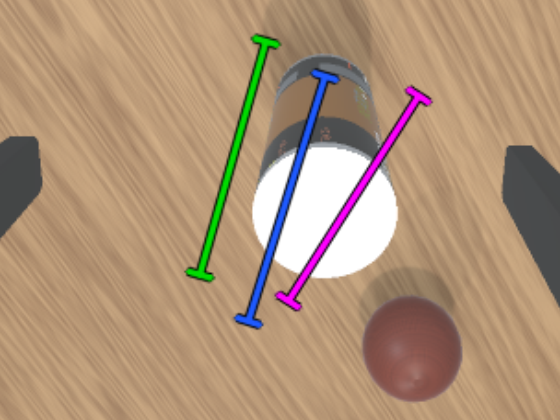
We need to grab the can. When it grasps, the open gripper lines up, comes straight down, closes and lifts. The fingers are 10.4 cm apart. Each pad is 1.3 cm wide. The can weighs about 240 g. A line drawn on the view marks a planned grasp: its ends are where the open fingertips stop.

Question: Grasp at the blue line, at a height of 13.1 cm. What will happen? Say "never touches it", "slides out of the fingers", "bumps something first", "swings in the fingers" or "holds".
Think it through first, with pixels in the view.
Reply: Open fingertips: (248, 321) and (325, 76)
Way in: clear.
The fingers overlap it by 0.3 cm from their tips.
Width at the pads: 4.9 cm
Once gripped, the pads press on it about 15° from head-on.
Weight: about 240 g
Center of mass: (324, 145), 1.4 cm horizontally from the middle of where it's gripped
The pads can hold that.
Answer: holds
